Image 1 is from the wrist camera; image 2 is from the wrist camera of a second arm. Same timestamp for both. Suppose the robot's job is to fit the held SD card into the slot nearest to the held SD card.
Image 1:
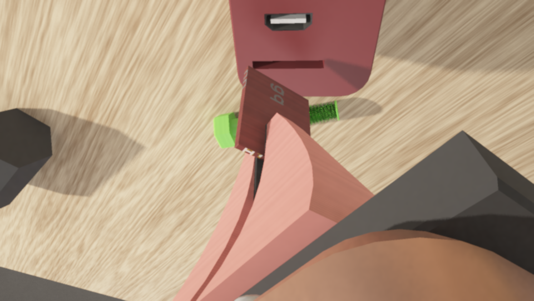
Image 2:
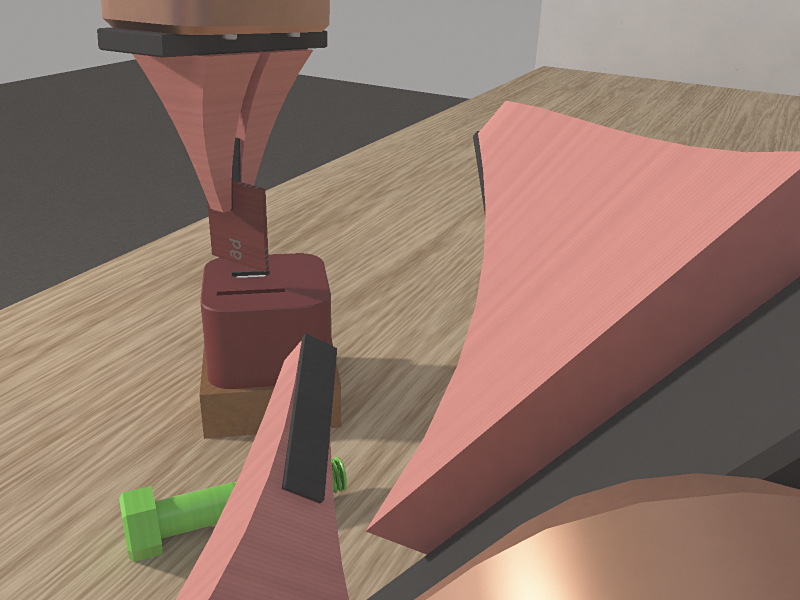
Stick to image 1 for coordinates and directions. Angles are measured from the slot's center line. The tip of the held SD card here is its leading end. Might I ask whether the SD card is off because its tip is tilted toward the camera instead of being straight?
Yes
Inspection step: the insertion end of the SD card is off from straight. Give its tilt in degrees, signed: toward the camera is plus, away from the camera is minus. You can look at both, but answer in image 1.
5°
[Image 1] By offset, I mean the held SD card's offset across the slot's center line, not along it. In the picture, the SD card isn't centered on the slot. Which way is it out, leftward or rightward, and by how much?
Leftward, 3.2 mm
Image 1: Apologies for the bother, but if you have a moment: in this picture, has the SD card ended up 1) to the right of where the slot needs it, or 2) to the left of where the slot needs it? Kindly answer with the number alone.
2
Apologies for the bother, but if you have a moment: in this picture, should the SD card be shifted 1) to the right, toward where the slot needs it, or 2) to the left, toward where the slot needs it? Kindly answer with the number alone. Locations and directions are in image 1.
1
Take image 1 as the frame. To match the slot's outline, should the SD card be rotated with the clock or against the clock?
against
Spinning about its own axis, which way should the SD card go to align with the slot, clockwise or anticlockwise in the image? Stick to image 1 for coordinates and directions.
It should go anticlockwise.
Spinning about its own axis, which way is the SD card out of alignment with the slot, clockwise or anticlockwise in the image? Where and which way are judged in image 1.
It's out clockwise.
